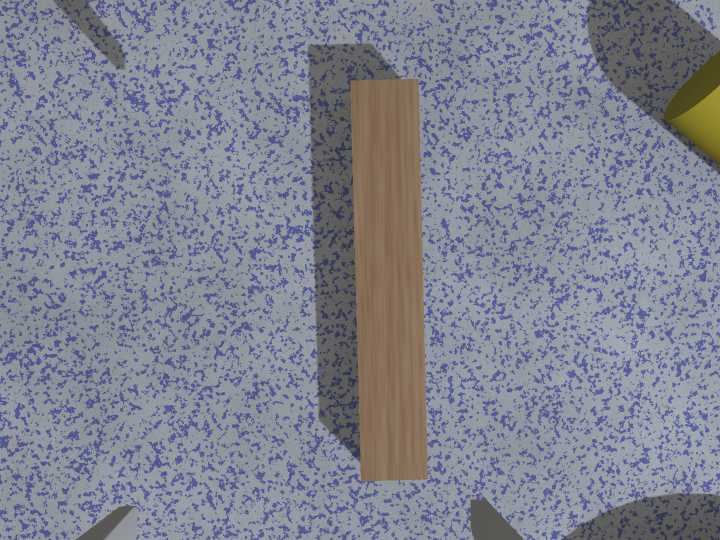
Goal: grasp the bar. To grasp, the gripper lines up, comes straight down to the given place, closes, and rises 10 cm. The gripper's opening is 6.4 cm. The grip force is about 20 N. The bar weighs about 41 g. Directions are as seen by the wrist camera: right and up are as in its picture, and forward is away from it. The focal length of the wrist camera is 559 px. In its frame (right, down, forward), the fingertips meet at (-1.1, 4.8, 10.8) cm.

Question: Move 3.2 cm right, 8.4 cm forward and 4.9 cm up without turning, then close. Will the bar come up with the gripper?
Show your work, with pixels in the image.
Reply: Open fingertips: (328, 268) and (515, 266)
Their height above the table: 3.4 cm
Way in: clear.
Between the pads: nothing. They close 1.6 cm short of it.
Answer: No.
